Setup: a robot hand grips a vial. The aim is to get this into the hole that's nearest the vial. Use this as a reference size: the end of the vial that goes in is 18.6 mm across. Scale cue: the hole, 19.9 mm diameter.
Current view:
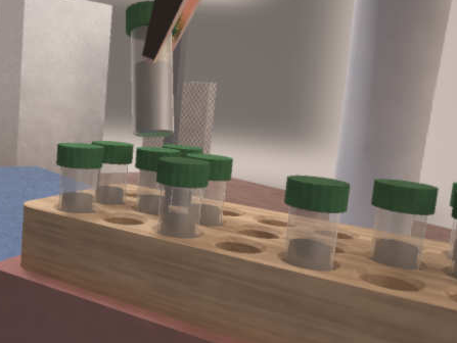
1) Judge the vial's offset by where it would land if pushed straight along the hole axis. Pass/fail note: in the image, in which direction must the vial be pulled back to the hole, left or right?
Left
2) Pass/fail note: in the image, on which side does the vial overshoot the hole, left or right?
Right
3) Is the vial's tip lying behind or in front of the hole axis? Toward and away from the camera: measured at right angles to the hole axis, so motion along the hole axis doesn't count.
In front
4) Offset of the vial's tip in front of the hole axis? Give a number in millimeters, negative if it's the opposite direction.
11.8
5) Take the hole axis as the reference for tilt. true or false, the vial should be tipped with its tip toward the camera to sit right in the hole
false
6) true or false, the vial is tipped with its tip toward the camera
true
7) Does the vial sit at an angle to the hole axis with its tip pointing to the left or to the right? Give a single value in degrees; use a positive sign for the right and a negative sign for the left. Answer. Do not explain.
6
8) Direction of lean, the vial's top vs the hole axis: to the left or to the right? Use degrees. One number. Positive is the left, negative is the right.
6
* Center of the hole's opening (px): [124, 218]
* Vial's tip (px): [153, 134]
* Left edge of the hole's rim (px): [103, 216]
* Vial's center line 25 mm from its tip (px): [152, 80]
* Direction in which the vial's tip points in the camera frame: [0.02, 1.00, -0.09]
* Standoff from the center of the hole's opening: 42.3 mm
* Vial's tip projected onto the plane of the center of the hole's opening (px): [145, 226]
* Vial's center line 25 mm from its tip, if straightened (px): [157, 78]
